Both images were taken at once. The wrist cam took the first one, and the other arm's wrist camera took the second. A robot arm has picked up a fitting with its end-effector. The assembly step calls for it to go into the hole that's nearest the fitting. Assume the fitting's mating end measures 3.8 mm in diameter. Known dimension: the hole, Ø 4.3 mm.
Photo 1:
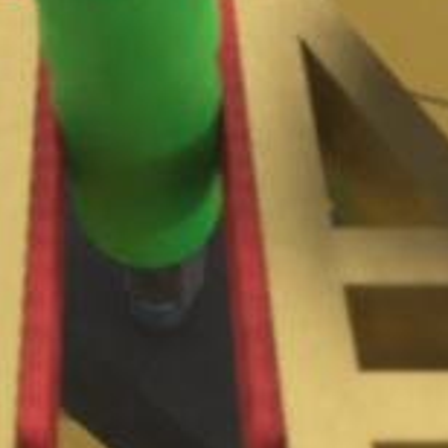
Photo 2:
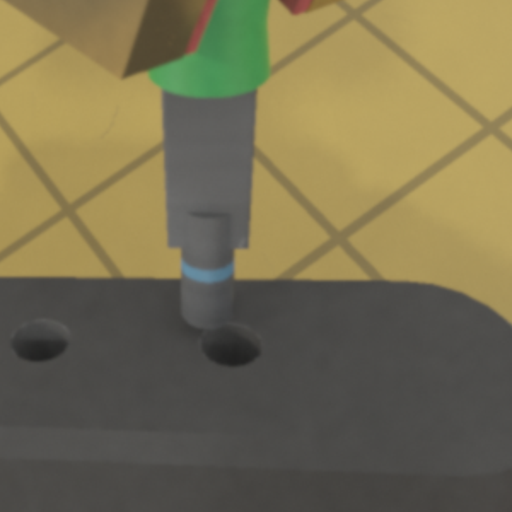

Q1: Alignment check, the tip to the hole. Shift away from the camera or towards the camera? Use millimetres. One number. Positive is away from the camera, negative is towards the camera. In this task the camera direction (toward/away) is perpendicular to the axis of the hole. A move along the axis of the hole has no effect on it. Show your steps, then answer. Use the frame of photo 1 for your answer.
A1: Photo 1: tip at (158, 297), hole at (161, 254)
Photo 2: tip at (207, 313), hole at (230, 344)
Let g be the gap along the axis, d the offset away from photo 1's camera, and s the offset to the right in photo 1
s ≈ -0.2 mm
In photo 1 it looks -2.5 mm out along the axis: 0.31 g + 0.95 d = -2.5
In photo 2 it looks 2.1 mm out along the axis: 0.74 g - 0.52 d - 0.43 s = 2.1
Solving: g = 0.7 mm, d = -2.9 mm
Answer: 2.9

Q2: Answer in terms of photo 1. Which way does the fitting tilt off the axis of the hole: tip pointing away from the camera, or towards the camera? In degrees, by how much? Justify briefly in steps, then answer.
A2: If it were straight, the fitting would be seen about 16° from end-on
It's seen about 15° from end-on
Its rear end leans 16 - 15 = 1° towards the camera, so its tip points away from the camera
Answer: 1° away
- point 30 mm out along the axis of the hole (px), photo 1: (160, 55)
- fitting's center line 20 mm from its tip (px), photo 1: (146, 188)
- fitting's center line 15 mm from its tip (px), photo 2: (208, 134)
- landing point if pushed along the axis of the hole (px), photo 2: (207, 320)
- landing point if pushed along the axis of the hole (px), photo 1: (158, 301)

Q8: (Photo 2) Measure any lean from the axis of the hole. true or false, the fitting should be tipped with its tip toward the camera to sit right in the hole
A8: false

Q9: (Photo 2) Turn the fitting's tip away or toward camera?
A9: away
